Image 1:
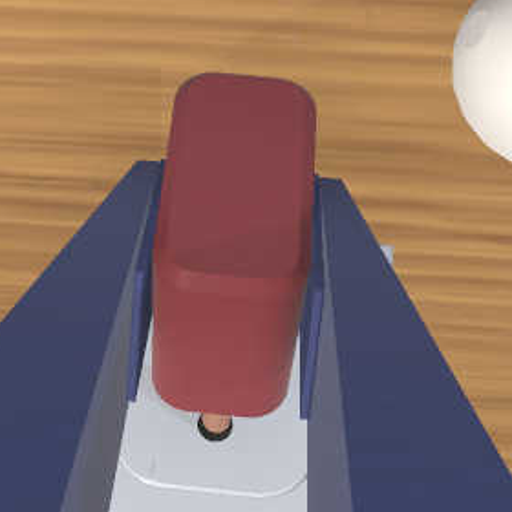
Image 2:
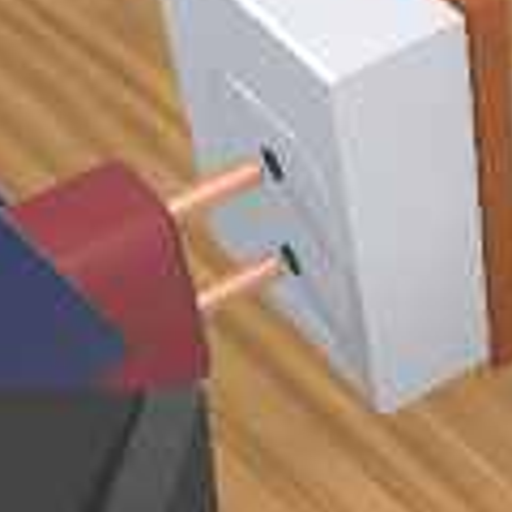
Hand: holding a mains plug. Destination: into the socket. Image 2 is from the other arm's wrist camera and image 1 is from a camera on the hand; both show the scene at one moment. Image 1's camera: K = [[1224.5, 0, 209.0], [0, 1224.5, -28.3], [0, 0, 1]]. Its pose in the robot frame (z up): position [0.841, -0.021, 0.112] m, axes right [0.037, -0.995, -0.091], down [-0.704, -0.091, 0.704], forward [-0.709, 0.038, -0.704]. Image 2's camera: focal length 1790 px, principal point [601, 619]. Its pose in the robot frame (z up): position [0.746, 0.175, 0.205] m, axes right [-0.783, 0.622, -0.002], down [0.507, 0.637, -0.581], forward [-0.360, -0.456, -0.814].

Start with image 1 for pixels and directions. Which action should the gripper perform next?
It's lined up and straight, so slide it straight in.
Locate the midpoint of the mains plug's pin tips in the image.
[221, 363]
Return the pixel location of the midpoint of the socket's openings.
[220, 368]
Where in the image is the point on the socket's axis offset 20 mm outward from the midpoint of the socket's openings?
[225, 305]
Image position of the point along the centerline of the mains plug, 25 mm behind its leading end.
[228, 282]
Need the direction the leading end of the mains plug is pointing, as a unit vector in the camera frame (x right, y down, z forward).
[-0.04, 0.70, 0.71]
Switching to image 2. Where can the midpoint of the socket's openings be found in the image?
[281, 213]
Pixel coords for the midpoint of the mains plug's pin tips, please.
[268, 217]
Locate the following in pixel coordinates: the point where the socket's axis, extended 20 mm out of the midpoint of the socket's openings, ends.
[168, 270]
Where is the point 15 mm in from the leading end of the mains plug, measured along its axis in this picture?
[183, 260]
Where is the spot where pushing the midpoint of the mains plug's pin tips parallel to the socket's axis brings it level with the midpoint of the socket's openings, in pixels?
[281, 210]
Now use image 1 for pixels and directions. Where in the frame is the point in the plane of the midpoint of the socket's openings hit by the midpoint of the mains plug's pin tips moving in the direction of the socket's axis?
[220, 370]
